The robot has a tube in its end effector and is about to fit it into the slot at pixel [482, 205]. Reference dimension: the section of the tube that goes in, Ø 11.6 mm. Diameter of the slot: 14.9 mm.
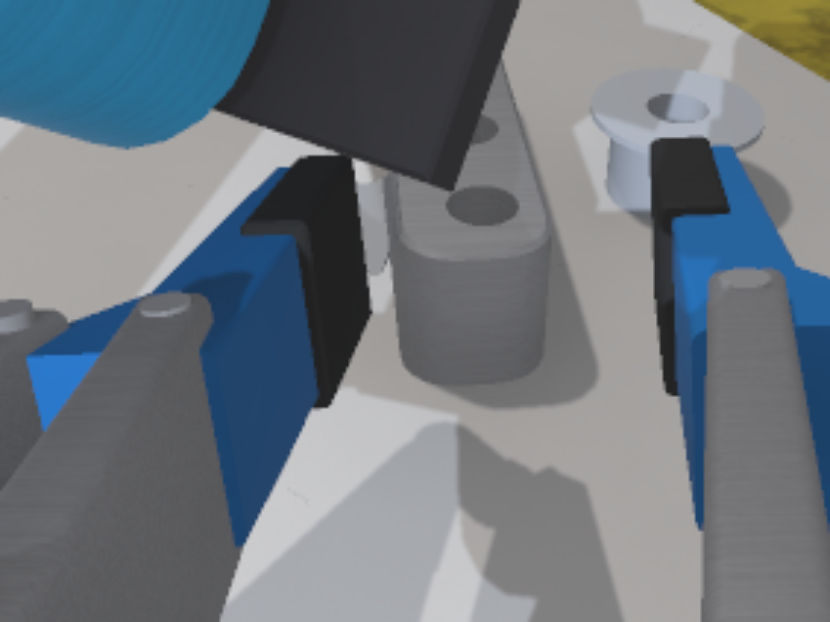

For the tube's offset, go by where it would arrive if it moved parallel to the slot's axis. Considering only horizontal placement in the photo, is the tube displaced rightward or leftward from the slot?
It's displaced leftward.
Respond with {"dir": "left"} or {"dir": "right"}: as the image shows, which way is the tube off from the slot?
{"dir": "left"}
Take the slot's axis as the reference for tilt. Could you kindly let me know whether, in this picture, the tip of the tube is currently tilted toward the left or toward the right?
The tip is tilted toward the right.
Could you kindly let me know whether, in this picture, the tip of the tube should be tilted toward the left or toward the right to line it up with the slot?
The tip should be tilted toward the left.
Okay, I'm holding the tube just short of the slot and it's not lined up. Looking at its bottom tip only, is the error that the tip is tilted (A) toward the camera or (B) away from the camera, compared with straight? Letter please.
B
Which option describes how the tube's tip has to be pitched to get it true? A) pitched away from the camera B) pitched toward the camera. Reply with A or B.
B
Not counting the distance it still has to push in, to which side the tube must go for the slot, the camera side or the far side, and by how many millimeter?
To the far side, 23 mm.
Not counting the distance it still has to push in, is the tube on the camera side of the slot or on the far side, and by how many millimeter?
On the camera side, 23 mm.
